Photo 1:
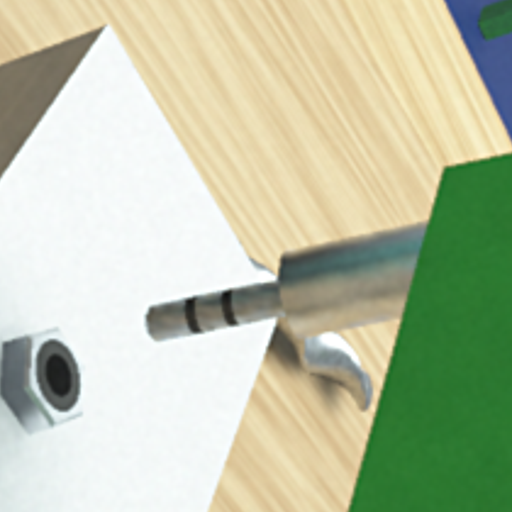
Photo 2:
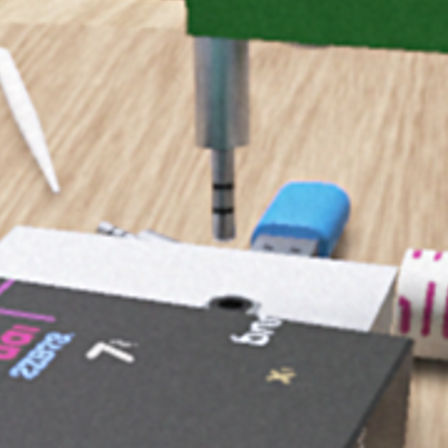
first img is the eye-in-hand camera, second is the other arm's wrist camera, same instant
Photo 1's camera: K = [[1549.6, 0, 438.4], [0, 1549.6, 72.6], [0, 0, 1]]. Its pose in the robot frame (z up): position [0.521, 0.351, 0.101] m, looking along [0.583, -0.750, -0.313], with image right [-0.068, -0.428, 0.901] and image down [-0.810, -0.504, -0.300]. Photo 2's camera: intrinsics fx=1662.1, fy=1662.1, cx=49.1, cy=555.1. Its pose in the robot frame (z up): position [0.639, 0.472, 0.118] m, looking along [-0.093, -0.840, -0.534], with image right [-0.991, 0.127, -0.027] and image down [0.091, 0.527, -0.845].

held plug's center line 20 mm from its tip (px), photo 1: (357, 281)
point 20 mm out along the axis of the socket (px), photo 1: (243, 321)
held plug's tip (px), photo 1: (149, 324)
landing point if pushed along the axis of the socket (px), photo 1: (50, 353)

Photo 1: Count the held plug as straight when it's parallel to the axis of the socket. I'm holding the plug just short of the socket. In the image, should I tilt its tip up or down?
Down

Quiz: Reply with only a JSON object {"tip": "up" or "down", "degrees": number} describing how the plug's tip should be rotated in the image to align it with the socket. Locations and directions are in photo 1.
{"tip": "down", "degrees": 4}

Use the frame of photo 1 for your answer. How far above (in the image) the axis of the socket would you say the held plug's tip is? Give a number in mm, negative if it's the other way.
2.1
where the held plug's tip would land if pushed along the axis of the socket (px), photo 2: (222, 309)
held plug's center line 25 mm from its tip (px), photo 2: (221, 65)
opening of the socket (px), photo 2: (230, 304)
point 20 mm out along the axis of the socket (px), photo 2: (234, 177)

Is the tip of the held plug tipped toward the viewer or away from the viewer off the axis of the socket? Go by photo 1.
toward

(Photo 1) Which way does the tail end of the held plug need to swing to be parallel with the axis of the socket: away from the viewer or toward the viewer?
toward
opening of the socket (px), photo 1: (58, 375)
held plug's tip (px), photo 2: (224, 240)
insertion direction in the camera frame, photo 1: [-0.90, 0.30, 0.31]
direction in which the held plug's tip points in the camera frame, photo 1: [-0.96, 0.22, 0.18]

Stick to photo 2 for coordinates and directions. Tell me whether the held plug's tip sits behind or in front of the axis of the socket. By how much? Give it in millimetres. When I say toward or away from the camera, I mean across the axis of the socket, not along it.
in front, 1.7 mm

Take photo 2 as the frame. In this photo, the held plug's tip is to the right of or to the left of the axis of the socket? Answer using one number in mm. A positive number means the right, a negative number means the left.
-1.3
